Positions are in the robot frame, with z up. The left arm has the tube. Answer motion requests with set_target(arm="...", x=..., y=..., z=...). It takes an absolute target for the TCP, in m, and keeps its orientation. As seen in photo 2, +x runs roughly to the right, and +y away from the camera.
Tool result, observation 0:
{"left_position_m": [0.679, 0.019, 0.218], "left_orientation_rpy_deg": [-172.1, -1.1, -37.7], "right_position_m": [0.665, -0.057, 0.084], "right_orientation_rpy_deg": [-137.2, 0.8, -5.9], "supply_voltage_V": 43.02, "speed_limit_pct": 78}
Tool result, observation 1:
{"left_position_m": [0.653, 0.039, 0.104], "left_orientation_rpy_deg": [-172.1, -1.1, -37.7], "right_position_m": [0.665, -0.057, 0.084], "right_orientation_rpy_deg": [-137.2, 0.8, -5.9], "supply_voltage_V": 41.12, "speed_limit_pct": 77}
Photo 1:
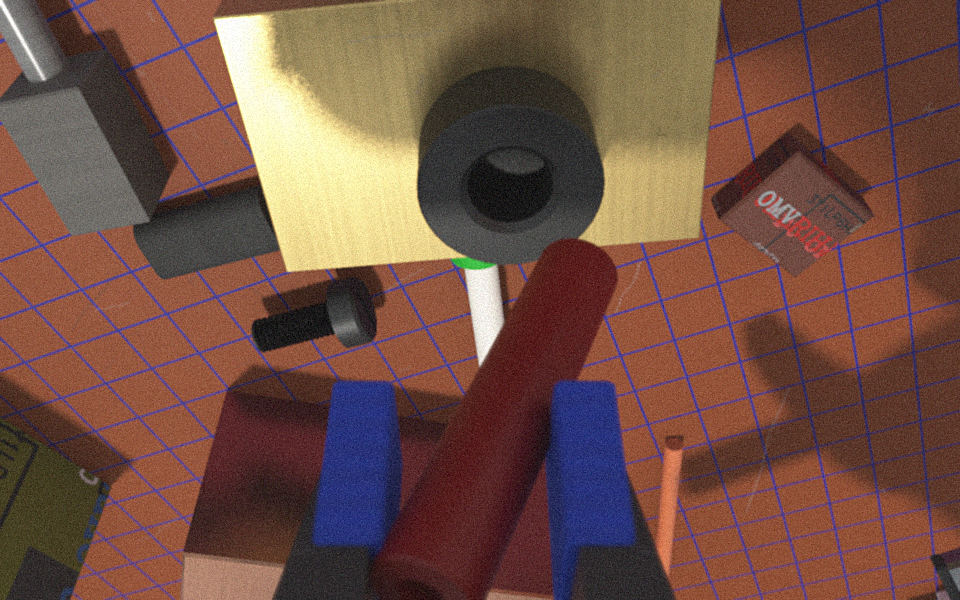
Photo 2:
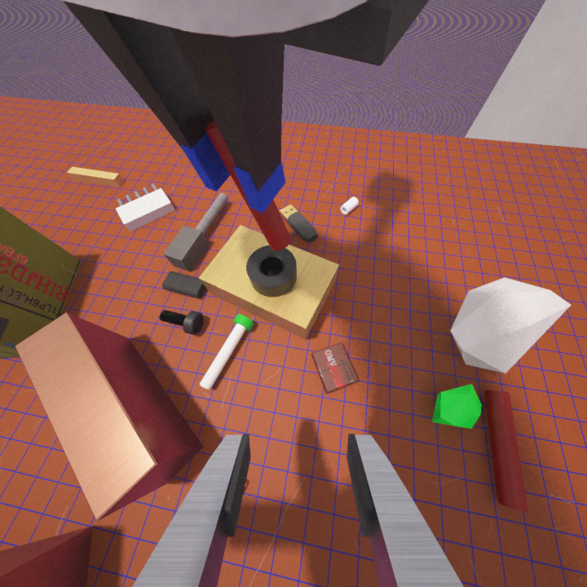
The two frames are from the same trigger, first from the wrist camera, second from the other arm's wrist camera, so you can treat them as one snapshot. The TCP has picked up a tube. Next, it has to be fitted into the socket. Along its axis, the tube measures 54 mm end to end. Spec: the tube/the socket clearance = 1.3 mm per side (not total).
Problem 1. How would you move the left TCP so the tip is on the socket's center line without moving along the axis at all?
set_target(arm="left", x=0.645, y=0.042, z=0.104)
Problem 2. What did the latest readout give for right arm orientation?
[-137.2, 0.8, -5.9]
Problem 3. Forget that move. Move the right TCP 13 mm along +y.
set_target(arm="right", x=0.665, y=-0.044, z=0.084)
